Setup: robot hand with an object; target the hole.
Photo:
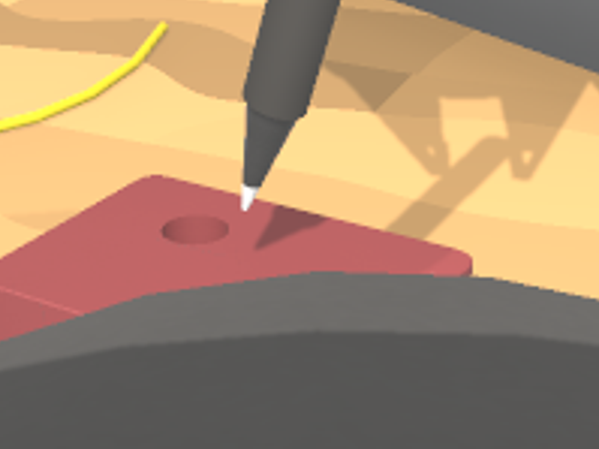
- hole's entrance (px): (195,229)
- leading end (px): (244,208)
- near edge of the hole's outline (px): (195,244)
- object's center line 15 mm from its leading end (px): (268,124)
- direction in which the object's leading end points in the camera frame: [-0.28, 0.72, 0.64]
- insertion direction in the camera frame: [-0.01, 0.83, 0.56]
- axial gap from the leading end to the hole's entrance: 11.8 mm
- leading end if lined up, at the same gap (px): (191,164)
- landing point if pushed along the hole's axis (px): (246,277)

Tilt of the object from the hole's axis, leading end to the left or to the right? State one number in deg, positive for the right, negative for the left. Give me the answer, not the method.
-15

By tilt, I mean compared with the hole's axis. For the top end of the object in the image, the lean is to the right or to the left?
right

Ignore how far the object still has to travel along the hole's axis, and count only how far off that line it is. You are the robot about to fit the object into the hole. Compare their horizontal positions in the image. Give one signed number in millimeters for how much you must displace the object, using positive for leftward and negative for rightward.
+8.1 mm

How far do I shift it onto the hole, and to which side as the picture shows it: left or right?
8.1 mm to the left

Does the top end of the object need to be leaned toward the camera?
No

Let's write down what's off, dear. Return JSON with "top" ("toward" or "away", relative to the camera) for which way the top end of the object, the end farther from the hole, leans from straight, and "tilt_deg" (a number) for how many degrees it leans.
{"top": "toward", "tilt_deg": 9}

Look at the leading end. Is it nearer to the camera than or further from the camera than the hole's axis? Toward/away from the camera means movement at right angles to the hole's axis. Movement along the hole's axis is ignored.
nearer

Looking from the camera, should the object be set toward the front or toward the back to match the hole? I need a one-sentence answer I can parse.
It should be set toward the back.
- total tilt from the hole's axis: 17 degrees
